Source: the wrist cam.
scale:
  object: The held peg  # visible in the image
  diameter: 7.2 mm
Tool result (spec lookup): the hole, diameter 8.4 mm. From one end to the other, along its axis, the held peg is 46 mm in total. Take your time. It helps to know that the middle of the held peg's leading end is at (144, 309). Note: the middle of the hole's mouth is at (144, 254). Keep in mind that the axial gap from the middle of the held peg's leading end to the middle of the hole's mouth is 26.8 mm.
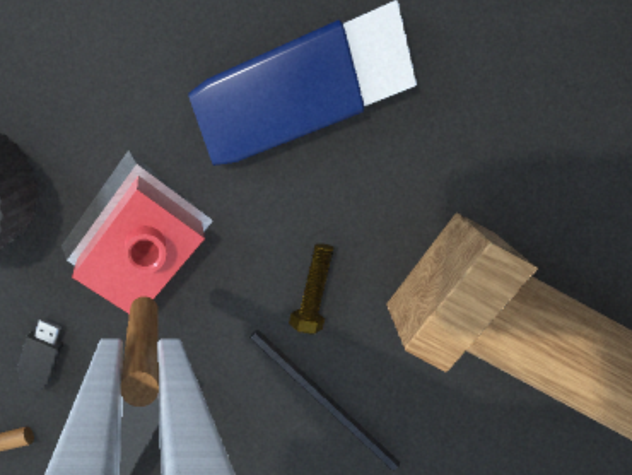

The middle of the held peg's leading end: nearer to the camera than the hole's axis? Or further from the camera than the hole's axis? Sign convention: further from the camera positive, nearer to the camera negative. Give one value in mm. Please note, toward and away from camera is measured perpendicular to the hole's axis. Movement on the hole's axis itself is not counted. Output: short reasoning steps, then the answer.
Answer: Tip at (144, 309), hole at (144, 254)
Gap along the axis ≈ 26.8 mm
Pushed straight in, it lands at (146, 264)
Its miss has a component of 9.6 px further from the camera
Scale that way ≈ 3.14 px/mm
Offset = 9.6 / 3.14 = 3.1 mm
So: +3.1
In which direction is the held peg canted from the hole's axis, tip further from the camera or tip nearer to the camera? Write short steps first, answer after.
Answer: If it were straight, the held peg would be seen about 30° from end-on
It's seen about 18° from end-on
Its back end leans 30 - 18 = 12° nearer to the camera, so its tip points further from the camera
So: Further
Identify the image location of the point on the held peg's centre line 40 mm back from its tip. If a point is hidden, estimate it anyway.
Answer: (140, 375)
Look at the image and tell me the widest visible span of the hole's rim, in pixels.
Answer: 29 px
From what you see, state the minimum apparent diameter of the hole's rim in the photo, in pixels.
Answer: 26 px
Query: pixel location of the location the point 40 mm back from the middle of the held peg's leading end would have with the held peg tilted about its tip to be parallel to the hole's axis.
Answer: (138, 409)
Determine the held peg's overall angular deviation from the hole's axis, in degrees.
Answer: 11°
